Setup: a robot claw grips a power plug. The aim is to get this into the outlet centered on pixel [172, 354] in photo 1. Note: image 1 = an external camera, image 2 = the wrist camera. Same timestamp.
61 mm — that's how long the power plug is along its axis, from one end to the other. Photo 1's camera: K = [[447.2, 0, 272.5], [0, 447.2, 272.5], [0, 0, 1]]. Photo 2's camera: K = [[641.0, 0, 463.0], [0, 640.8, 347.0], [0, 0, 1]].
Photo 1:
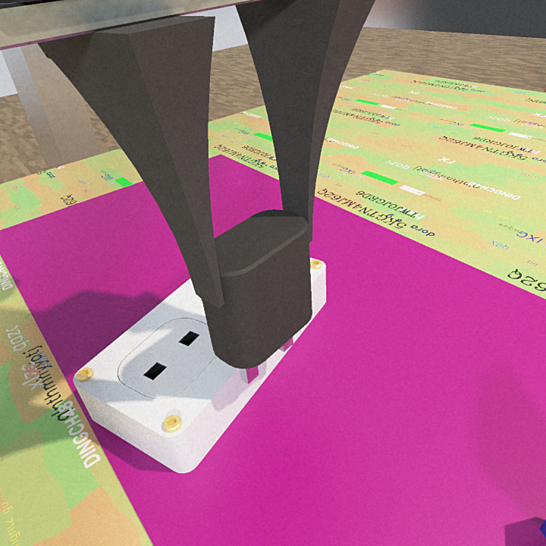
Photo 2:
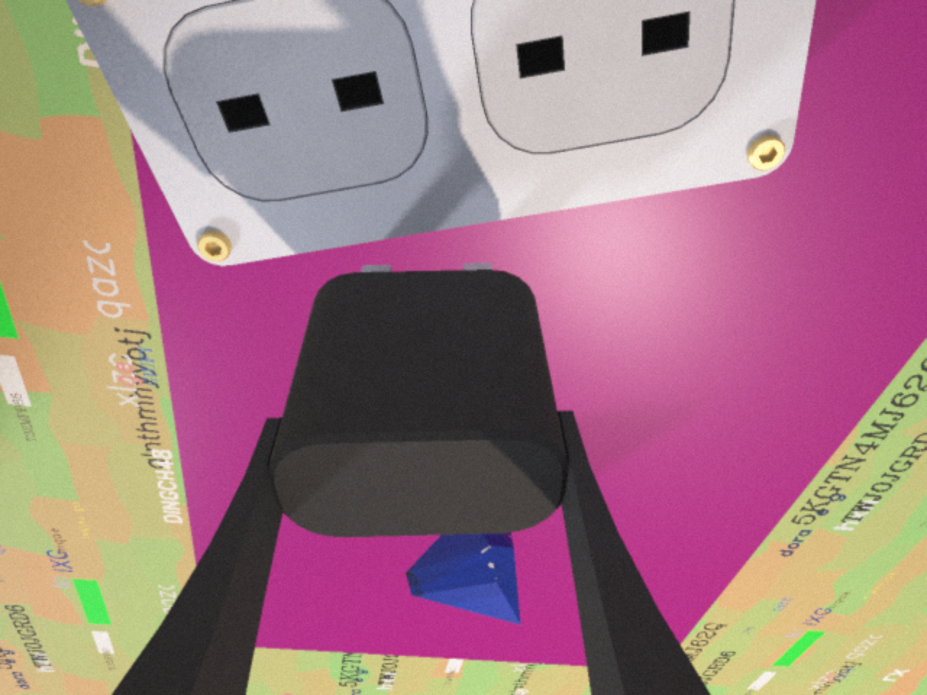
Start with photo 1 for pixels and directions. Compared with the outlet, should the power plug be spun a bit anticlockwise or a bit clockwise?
anticlockwise
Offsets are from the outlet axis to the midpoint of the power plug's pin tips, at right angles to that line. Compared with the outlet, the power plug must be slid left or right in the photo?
Left
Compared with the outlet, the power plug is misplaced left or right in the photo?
Right
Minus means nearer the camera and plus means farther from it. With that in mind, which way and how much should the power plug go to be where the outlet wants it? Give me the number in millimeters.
+18.2 mm
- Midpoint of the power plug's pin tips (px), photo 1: (268, 361)
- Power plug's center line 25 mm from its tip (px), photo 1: (262, 317)
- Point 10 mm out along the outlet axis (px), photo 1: (167, 337)
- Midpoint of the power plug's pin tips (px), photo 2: (427, 270)
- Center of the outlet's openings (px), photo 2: (300, 102)
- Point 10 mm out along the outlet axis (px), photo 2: (290, 122)
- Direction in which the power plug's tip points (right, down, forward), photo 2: [-0.03, -0.63, 0.77]
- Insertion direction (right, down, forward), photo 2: [-0.03, -0.63, 0.77]
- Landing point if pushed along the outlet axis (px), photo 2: (427, 270)
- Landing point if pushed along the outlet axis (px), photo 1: (268, 362)
